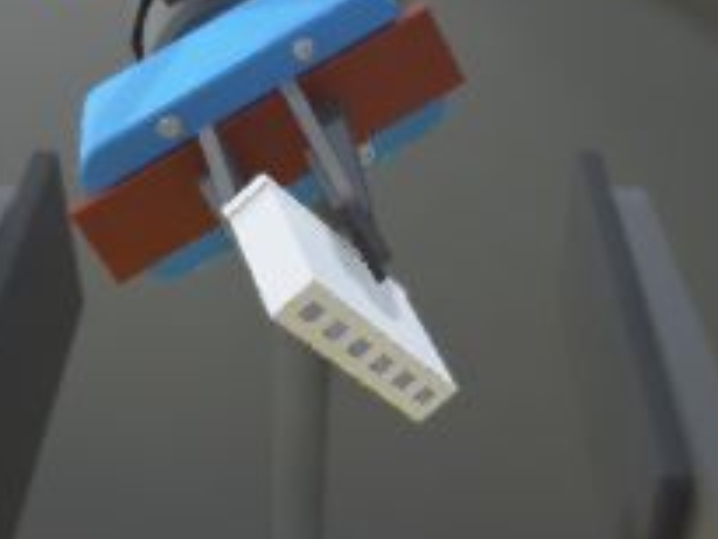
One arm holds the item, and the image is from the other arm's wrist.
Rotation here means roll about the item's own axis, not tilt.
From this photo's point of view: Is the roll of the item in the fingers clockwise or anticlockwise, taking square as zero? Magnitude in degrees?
anticlockwise, 14°
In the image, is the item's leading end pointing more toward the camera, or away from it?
toward
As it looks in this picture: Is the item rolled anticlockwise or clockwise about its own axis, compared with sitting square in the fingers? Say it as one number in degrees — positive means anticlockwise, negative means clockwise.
14
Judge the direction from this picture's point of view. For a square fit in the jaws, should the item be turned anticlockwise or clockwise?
clockwise
